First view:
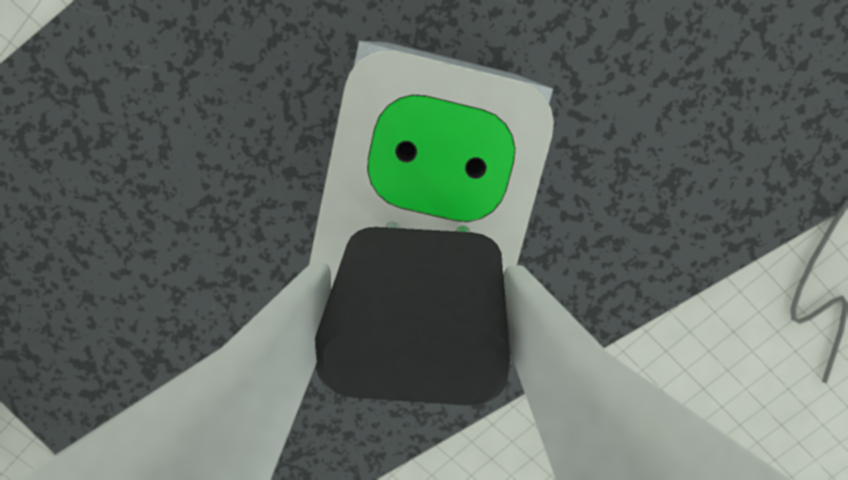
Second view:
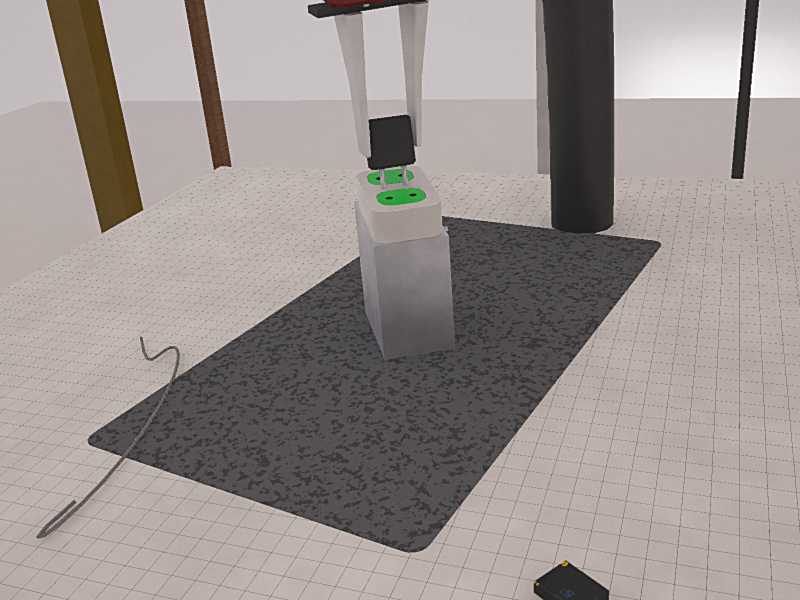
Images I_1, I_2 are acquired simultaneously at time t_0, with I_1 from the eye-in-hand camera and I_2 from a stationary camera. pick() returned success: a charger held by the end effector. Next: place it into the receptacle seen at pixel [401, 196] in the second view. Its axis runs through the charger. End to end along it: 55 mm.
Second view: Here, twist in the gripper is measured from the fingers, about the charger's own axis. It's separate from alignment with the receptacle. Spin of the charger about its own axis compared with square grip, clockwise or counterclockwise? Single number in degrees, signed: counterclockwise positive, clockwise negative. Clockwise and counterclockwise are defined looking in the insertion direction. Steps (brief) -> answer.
Across its leading end, its midline runs from (381, 188) to (408, 184)
Square in the fingers, that would run from (381, 188) to (408, 184)
So it's rolled about 0°
Answer: 0
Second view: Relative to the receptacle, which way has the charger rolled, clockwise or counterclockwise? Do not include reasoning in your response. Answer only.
counterclockwise
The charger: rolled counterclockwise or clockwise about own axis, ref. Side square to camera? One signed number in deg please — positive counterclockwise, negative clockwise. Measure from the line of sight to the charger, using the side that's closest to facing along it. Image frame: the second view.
20
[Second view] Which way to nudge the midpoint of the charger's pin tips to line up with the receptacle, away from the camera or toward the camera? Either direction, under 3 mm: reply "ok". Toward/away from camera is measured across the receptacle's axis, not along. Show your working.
Leading end at (395, 186), receptacle at (401, 196)
Gap along the axis ≈ 1.2 mm
Pushed straight in, it lands at (395, 187)
Its miss has a component of 9.1 px away from the camera
Scale that way ≈ 0.49 px/mm
Offset = 9.1 / 0.49 = 18.6 mm
Answer: toward
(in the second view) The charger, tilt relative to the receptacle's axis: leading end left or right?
right
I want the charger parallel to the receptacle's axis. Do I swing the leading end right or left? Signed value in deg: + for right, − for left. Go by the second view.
-4
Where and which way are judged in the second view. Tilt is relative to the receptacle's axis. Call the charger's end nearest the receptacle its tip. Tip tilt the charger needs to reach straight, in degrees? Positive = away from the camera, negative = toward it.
+18°
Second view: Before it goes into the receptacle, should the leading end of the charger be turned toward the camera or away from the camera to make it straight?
away
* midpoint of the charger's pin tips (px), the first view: (427, 229)
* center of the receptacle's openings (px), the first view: (441, 159)
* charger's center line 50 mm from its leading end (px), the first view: (412, 354)
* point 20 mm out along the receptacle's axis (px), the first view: (443, 167)
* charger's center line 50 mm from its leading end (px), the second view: (386, 123)
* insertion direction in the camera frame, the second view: [0.06, 0.86, 0.50]
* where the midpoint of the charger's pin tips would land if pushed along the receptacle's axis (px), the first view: (427, 228)
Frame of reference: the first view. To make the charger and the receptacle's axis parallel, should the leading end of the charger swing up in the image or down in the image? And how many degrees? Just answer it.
down, 18 deg
